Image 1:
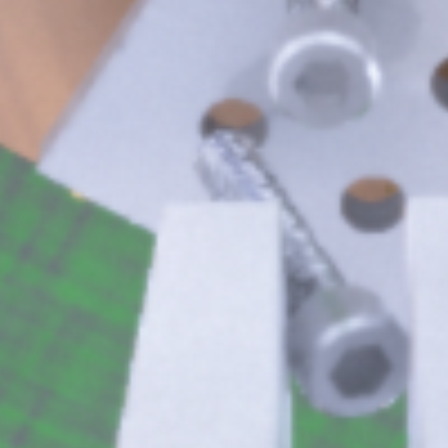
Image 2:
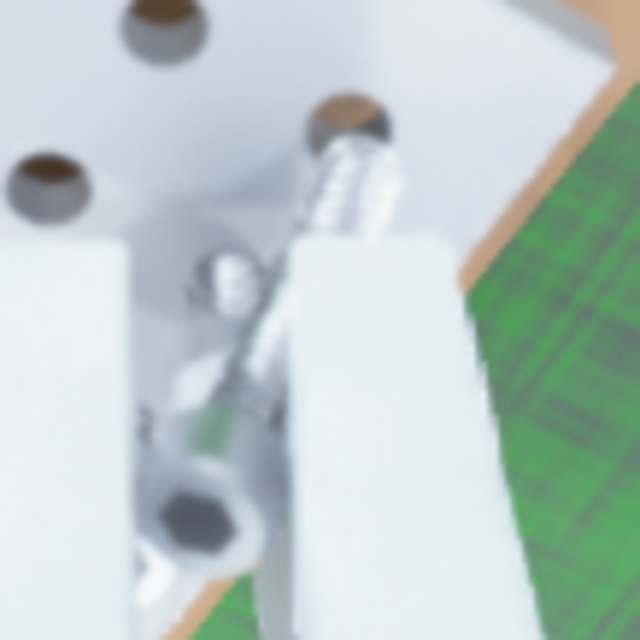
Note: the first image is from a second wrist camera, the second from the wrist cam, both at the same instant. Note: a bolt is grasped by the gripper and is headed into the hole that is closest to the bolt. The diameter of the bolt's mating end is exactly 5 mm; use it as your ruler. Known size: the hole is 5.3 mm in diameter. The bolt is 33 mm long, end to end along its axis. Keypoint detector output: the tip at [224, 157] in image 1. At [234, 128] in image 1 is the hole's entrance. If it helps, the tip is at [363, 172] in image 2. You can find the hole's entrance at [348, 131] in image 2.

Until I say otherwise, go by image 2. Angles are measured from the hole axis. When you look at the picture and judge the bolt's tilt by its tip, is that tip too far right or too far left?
The tip is too far right.
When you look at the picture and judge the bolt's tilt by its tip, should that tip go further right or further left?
The tip should go further left.
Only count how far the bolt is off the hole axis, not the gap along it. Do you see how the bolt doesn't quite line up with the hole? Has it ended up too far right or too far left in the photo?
It's ended up too far right.
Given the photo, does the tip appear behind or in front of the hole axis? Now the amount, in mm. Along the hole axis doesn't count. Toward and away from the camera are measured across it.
0 mm
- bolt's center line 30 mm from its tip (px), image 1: [348, 352]
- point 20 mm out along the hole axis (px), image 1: [226, 266]
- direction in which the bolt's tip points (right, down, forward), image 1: [-0.31, -0.44, 0.84]
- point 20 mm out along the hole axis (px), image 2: [366, 321]
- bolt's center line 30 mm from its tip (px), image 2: [213, 492]
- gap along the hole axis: 5 mm
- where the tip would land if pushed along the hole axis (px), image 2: [359, 132]
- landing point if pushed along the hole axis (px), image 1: [225, 128]
